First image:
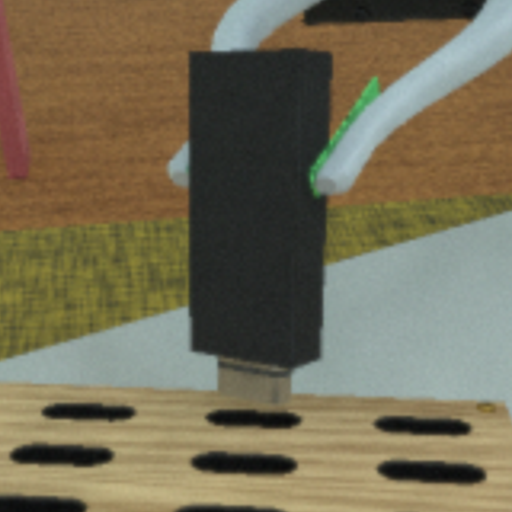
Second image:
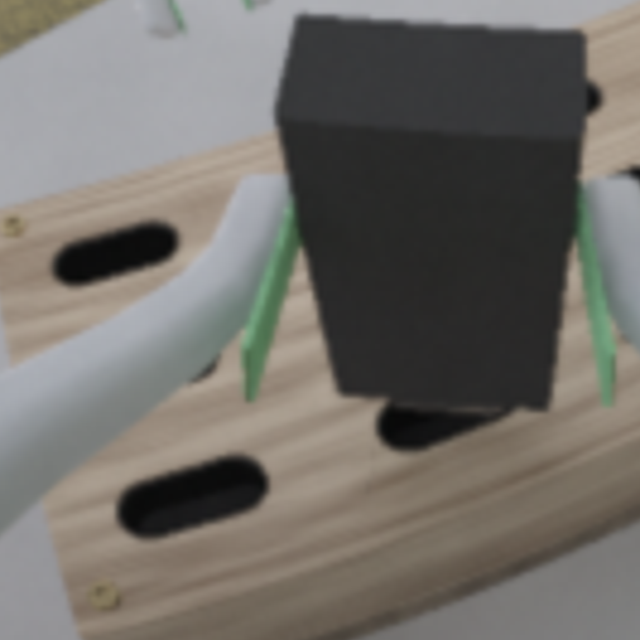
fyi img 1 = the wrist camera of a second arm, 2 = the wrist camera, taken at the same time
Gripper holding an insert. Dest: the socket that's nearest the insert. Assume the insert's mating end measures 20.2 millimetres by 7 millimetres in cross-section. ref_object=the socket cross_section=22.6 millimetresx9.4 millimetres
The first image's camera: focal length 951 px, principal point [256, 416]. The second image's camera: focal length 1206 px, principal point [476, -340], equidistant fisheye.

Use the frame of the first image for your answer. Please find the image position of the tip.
[253, 396]

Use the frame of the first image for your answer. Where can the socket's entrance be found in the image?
[253, 418]

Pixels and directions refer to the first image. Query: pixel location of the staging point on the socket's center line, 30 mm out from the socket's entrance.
[254, 301]

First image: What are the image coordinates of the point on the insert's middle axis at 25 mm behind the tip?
[255, 295]

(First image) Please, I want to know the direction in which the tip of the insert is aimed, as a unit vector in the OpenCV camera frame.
[-0.02, 0.96, 0.29]

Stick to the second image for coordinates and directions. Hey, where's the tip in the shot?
[447, 390]

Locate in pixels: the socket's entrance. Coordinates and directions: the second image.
[450, 407]

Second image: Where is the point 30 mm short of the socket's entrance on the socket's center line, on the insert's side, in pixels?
[436, 305]

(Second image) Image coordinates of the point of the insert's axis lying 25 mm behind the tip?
[444, 319]

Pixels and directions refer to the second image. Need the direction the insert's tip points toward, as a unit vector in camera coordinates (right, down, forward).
[0.00, 0.84, 0.54]

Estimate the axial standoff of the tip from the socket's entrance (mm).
5.8

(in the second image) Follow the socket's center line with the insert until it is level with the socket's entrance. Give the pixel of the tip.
[450, 408]

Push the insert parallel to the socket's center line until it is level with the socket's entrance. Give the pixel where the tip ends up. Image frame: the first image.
[253, 418]

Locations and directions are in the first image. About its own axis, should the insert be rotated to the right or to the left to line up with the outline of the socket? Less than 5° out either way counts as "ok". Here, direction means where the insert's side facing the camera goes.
right

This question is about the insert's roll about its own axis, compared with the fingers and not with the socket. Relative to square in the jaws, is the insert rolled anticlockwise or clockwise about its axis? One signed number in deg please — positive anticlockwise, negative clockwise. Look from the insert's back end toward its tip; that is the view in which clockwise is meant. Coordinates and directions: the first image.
-4

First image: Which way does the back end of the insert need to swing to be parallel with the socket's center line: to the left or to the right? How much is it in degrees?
0°

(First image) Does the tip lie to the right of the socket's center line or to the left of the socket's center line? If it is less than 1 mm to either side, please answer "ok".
ok

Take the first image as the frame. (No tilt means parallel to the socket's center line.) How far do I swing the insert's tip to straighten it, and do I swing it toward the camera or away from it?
6°, away from the camera

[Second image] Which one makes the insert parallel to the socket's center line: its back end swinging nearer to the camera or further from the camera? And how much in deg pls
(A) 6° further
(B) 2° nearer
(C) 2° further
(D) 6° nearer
A

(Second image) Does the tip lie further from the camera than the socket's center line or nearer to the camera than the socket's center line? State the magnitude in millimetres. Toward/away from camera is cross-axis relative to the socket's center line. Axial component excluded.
0.1 mm nearer
